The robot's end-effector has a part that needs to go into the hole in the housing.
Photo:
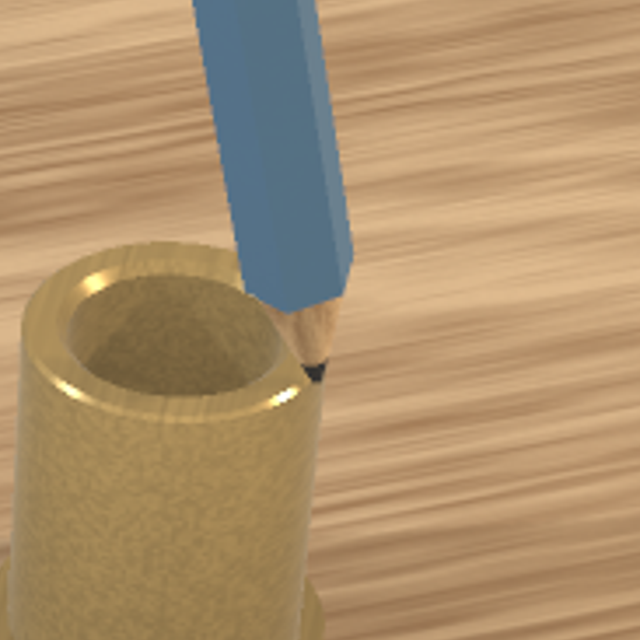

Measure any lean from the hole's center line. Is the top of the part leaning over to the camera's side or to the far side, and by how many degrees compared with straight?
To the camera's side, 9.6 degrees.
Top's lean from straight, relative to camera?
9.6° toward the camera.
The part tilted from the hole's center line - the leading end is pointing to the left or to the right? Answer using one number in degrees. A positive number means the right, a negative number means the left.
10.9
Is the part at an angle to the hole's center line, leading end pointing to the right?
yes
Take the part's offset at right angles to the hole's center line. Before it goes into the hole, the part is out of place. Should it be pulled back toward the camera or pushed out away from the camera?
Pushed out
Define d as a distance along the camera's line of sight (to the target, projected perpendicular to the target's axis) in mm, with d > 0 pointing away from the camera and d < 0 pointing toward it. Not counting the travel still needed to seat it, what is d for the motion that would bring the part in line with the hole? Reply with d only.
6
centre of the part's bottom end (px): (316, 379)
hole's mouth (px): (175, 326)
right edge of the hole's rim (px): (282, 334)
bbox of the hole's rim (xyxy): [68, 265, 282, 389]
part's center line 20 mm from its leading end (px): (284, 184)
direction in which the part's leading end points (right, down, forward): [0.23, 0.64, 0.74]
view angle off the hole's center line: 54.5 degrees
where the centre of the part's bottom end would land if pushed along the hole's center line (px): (316, 382)
